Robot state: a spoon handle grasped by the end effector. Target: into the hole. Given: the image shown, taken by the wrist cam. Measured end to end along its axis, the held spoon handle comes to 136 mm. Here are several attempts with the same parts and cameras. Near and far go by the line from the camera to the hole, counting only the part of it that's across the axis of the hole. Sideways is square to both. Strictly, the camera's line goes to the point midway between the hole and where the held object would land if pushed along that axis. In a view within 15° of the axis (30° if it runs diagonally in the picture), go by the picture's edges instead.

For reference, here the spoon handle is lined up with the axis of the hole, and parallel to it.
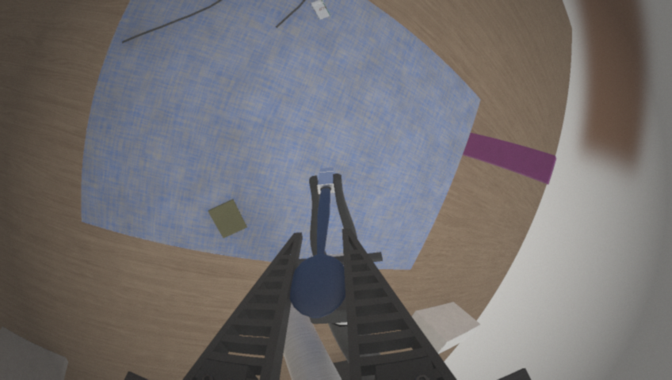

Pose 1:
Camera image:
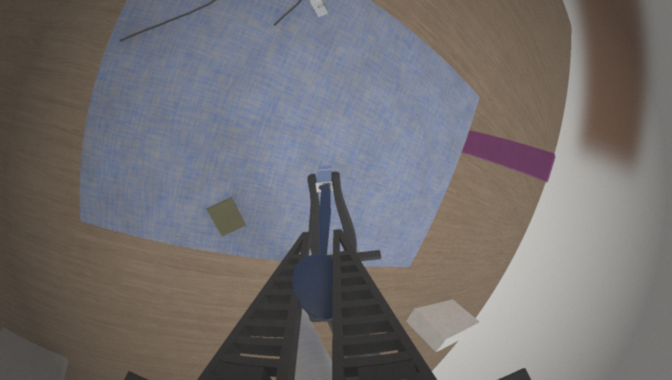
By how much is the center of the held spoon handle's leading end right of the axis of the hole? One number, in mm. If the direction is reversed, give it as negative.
1.8
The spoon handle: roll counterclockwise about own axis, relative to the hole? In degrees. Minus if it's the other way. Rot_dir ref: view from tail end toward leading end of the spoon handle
-26.2
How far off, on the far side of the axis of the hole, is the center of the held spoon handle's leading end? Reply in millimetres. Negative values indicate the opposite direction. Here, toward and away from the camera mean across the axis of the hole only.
-0.3
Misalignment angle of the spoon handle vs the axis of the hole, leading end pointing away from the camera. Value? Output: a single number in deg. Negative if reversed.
-0.8
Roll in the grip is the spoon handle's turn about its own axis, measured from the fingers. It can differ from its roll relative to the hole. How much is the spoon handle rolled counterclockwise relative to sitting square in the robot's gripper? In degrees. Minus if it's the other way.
-26.2
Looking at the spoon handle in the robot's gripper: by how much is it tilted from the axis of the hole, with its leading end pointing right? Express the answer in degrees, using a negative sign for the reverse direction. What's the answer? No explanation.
-0.4
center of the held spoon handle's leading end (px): (326, 187)
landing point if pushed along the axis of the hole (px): (326, 187)
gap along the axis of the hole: 0.2 mm

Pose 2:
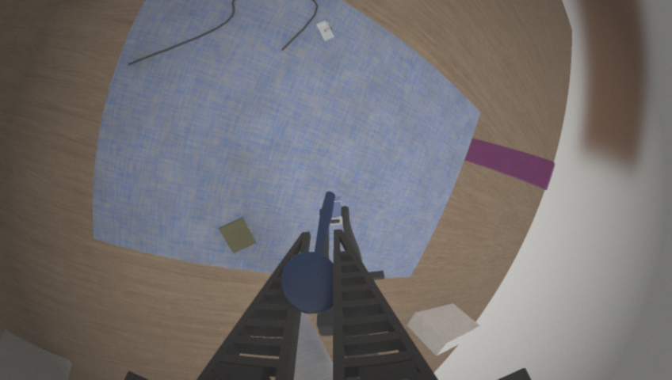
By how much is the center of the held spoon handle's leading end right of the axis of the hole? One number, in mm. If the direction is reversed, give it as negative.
-3.7
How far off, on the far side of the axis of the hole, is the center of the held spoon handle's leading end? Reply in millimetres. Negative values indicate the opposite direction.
-33.3
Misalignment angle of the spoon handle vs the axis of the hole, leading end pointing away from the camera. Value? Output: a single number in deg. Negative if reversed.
2.5
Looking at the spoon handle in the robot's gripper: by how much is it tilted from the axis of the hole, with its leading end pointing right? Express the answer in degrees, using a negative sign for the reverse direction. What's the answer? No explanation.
3.6
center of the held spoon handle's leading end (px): (330, 192)
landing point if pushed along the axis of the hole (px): (331, 189)
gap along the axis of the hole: 8.0 mm

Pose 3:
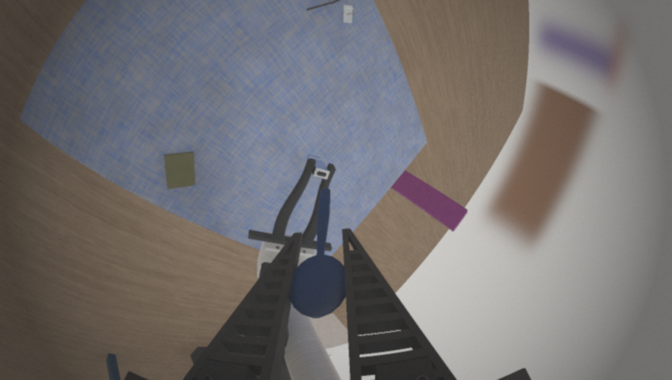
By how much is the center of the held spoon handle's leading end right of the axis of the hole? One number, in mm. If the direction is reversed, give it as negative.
-3.3
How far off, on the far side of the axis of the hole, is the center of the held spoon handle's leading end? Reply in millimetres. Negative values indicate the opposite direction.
3.0
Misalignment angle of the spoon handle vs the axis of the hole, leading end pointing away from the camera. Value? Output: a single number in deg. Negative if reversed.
9.1
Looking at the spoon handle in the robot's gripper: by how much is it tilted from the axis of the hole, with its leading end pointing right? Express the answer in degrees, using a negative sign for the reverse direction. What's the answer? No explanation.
11.2
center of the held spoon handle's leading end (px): (325, 189)
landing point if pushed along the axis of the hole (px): (319, 178)
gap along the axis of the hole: 26.5 mm

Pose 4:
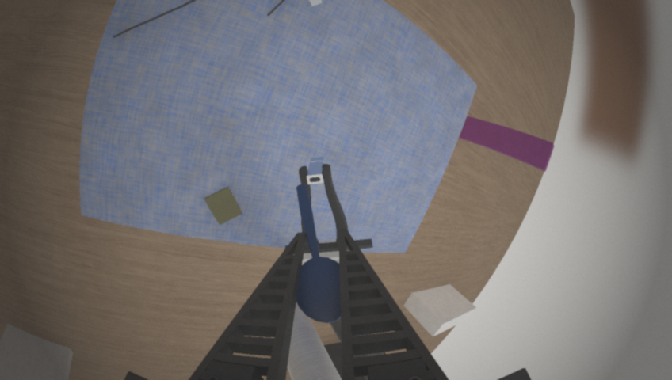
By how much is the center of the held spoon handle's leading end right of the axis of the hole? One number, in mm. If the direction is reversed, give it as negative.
-11.0
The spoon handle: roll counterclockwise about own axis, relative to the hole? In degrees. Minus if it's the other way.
0.0
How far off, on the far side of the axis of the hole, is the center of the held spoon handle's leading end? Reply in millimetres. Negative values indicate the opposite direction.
3.7
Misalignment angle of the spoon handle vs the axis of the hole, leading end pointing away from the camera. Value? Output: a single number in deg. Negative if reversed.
3.2
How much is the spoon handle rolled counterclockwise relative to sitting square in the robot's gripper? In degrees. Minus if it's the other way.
-0.1
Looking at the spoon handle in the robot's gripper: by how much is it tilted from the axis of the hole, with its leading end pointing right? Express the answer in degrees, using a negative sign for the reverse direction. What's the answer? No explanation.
-10.7
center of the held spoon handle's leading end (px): (300, 185)
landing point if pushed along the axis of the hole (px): (302, 180)
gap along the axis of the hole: 9.8 mm

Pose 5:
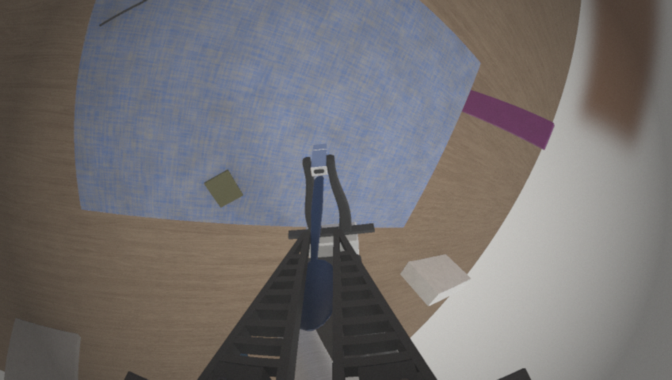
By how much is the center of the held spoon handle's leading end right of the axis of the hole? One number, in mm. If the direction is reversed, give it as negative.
0.5
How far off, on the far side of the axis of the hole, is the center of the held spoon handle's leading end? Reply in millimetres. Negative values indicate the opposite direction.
0.1
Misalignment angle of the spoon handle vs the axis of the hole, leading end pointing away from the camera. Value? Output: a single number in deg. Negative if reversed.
2.9
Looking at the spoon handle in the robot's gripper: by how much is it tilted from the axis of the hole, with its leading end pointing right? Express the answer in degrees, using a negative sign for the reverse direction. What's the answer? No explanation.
0.5
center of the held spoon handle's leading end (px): (319, 176)
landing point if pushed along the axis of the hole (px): (319, 171)
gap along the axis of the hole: 9.1 mm

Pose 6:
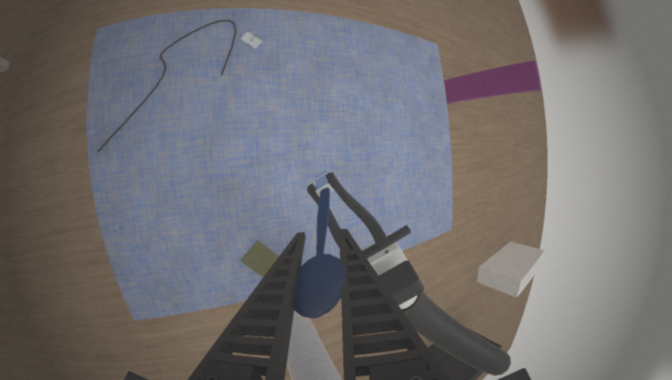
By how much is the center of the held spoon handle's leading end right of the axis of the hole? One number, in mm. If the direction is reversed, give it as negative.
0.9
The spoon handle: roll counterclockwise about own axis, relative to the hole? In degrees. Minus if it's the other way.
-13.2
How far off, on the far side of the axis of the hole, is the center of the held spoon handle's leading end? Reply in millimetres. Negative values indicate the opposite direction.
-4.3
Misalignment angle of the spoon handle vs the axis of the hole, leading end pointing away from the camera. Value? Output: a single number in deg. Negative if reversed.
-2.2
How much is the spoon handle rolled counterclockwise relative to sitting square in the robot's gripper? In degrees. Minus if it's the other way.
12.7
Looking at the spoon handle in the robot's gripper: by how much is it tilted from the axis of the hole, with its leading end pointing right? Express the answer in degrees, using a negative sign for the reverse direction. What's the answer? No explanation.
4.8
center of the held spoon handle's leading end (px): (325, 189)
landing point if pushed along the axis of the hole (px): (324, 186)
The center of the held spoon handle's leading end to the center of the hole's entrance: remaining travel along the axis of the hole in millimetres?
Hard to tell from this far: about 0 to 15 mm. A closer look would help.
